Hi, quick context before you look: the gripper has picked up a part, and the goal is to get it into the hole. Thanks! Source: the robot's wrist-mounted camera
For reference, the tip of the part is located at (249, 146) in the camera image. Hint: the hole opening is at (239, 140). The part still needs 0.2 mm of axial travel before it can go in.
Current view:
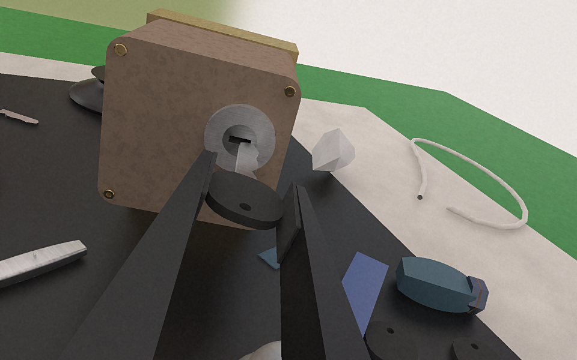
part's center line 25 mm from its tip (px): (247, 171)
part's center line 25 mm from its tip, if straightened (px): (246, 171)
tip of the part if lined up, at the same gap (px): (239, 141)
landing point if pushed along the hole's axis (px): (249, 145)
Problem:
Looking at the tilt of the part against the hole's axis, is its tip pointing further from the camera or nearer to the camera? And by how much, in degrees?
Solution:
0°
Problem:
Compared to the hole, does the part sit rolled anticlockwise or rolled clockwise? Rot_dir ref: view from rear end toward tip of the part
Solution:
clockwise
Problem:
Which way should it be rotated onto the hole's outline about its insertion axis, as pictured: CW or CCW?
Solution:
CCW
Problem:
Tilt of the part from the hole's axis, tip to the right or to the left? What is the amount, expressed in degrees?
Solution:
0°
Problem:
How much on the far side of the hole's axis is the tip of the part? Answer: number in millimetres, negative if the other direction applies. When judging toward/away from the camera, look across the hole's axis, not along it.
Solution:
1.6
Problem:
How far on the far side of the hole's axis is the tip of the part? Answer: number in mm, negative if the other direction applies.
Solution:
1.6
